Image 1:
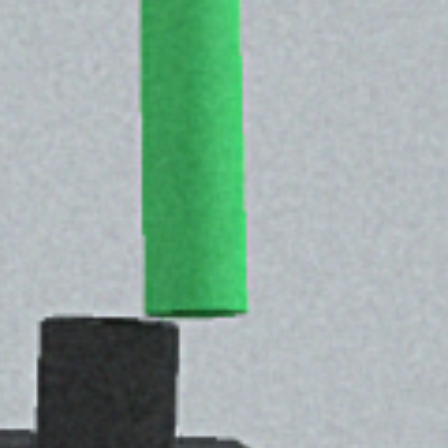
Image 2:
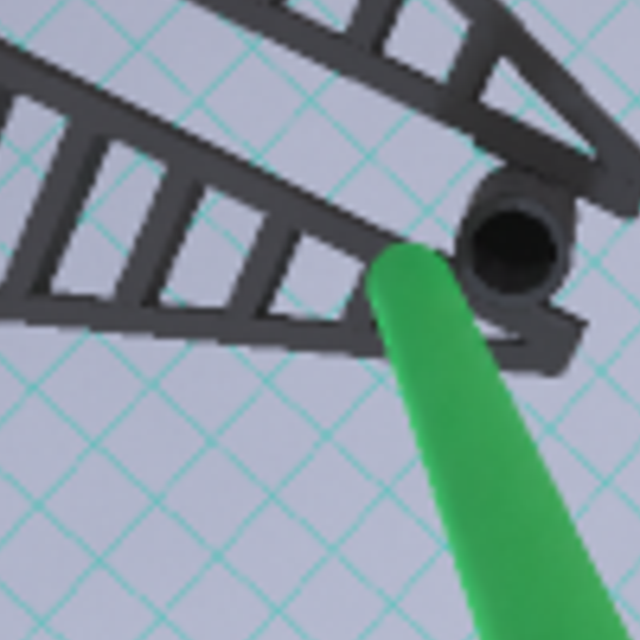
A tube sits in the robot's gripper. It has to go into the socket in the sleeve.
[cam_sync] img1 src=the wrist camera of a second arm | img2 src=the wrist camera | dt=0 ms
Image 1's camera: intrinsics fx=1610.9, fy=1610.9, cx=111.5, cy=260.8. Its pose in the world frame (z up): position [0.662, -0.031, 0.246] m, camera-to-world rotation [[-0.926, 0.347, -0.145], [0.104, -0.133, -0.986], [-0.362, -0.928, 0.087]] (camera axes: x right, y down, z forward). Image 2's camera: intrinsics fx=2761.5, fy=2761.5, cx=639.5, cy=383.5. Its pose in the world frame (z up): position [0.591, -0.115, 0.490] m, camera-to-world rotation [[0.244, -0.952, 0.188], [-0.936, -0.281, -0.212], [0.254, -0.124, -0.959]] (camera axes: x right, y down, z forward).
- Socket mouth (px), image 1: (110, 319)
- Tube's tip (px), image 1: (195, 313)
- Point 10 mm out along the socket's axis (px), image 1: (114, 189)
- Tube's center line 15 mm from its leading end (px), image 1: (191, 110)
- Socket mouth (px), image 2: (512, 252)
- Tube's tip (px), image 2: (409, 283)
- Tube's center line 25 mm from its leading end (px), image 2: (432, 340)
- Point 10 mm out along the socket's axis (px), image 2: (507, 271)
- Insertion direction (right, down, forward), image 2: [0.00, -0.21, 0.98]
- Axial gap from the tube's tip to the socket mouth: 1.0 mm
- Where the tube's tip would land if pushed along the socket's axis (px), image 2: (410, 281)
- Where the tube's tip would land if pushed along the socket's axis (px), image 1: (195, 327)
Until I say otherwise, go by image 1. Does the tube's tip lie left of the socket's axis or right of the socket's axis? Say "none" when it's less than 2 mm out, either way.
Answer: Right
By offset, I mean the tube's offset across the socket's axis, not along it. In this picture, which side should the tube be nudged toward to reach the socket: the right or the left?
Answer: It should be nudged toward the left.
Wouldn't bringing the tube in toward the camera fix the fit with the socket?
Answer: No
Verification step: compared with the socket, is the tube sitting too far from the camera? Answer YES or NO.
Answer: NO
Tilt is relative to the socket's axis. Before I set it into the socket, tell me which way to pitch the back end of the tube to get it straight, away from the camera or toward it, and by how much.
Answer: Toward the camera by 8°
